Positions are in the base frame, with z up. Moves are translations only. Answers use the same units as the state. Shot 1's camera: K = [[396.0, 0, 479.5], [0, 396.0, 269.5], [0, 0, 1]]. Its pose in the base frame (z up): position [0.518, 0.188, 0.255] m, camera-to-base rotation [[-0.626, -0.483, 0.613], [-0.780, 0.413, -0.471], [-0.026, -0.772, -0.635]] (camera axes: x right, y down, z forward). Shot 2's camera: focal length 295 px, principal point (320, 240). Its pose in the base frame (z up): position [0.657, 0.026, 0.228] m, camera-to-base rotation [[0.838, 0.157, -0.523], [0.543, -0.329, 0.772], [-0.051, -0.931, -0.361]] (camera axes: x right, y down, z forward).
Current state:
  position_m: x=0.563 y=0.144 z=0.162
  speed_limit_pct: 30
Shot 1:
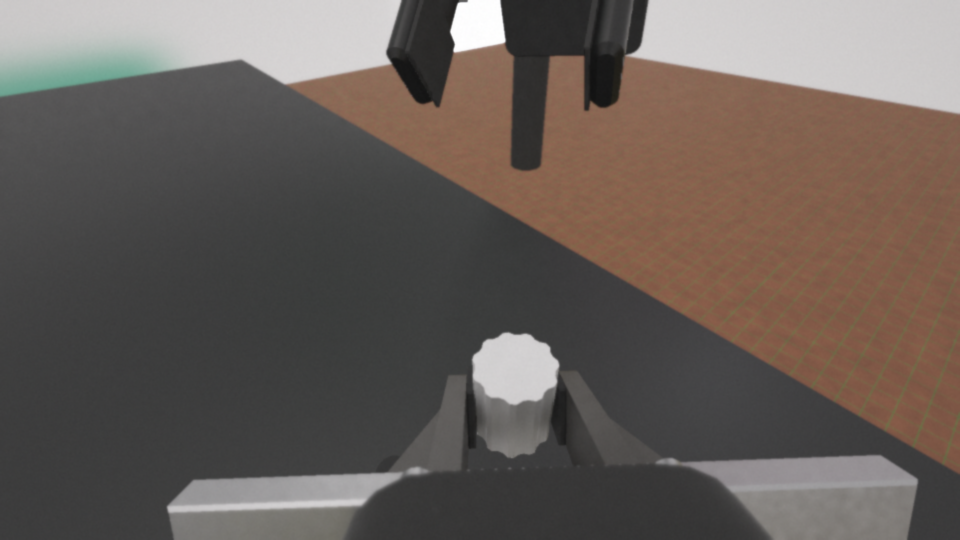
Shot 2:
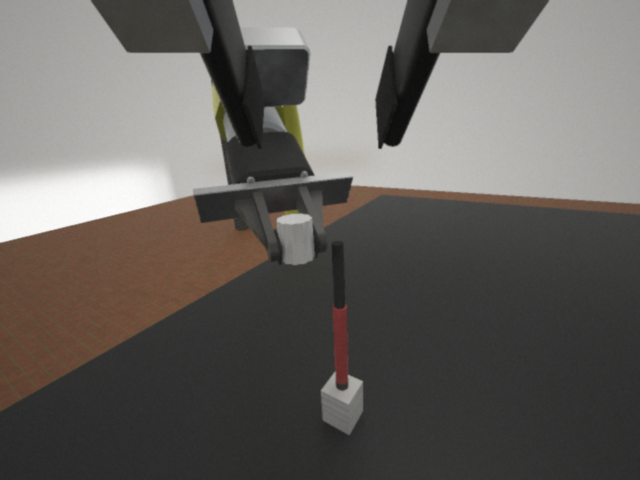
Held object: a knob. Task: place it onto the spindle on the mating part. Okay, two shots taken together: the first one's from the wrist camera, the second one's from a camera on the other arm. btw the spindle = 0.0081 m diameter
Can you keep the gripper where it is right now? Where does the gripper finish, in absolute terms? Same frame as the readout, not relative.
x=0.563 y=0.144 z=0.162
